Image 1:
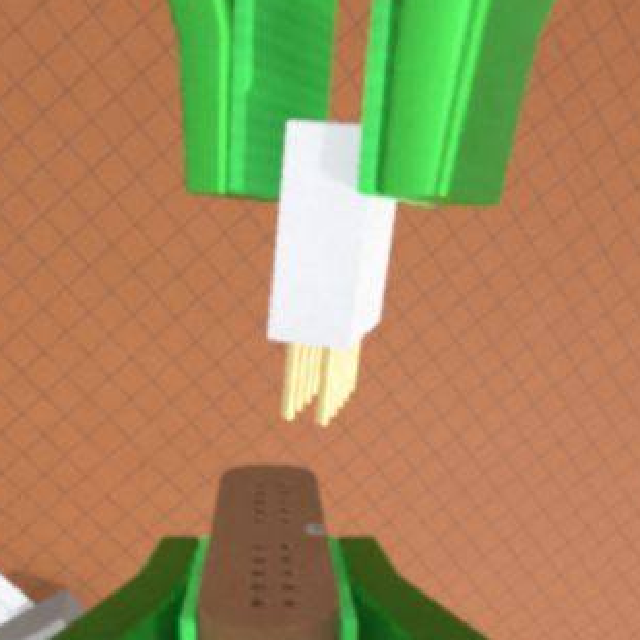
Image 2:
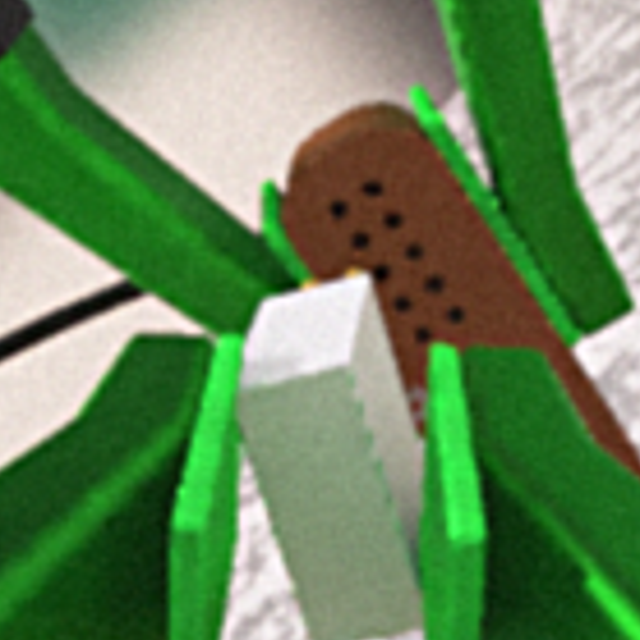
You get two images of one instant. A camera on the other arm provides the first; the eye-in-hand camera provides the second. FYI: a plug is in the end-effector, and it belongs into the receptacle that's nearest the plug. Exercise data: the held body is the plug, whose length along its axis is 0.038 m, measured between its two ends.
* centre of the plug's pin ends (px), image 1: (320,402)
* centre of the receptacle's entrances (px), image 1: (274,571)
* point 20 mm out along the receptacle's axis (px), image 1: (274,459)
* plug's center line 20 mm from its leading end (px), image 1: (335,270)
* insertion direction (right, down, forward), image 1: [0.00, 0.94, 0.33]
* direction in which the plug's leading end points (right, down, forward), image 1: [-0.09, 0.92, 0.37]
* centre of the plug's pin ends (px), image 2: (359,367)
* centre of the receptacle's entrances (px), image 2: (397,264)
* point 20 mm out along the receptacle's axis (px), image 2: (407,309)
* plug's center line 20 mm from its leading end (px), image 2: (345,435)
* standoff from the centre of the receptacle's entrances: 0.029 m
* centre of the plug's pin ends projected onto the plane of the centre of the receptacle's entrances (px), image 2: (352,293)
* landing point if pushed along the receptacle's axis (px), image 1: (315,571)

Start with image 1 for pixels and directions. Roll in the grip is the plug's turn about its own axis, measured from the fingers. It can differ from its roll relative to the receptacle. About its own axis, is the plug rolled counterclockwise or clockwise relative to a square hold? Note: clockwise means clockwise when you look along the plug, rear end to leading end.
counterclockwise

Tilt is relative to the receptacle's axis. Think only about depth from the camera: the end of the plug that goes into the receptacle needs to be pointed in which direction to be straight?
Toward the camera

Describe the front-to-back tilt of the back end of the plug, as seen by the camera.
Leaning toward the camera

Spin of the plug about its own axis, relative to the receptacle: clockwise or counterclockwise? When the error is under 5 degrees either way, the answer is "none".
clockwise

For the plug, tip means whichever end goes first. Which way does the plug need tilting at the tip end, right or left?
Right

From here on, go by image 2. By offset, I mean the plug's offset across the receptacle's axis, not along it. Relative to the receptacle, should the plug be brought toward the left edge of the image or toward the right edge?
It should be brought toward the right edge.
